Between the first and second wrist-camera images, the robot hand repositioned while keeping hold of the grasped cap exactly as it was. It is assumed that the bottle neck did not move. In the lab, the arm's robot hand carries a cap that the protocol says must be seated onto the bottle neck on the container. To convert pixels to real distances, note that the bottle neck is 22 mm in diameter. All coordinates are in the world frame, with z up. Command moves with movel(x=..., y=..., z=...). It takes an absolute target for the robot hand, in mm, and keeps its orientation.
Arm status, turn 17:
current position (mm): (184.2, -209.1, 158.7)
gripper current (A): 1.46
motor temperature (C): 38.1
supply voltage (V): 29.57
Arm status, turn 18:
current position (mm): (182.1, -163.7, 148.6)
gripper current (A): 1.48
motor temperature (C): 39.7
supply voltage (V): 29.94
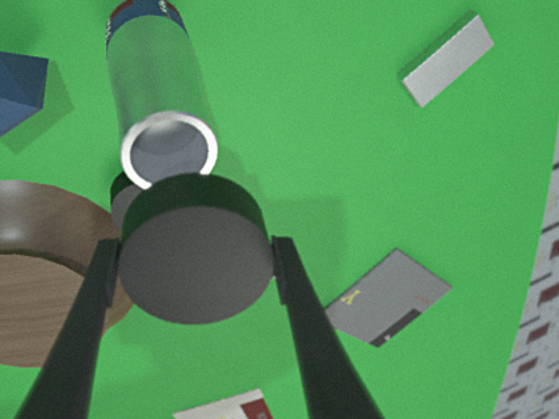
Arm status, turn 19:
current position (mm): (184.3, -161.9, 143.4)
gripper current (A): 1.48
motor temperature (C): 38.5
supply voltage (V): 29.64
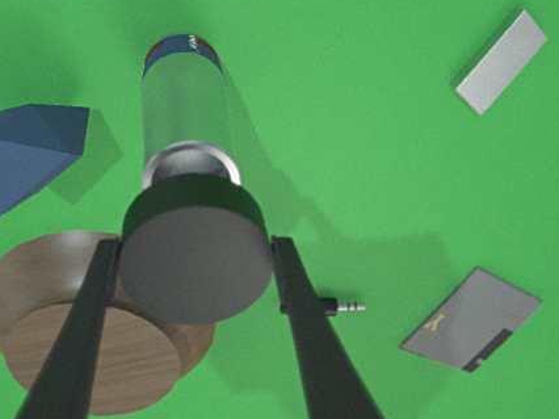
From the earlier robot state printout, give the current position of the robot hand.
(184.3, -161.9, 143.4)
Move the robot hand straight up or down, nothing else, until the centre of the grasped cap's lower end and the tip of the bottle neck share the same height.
movel(x=184.3, y=-161.9, z=125.4)
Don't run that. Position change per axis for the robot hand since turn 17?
(0.1, 47.2, -15.3)
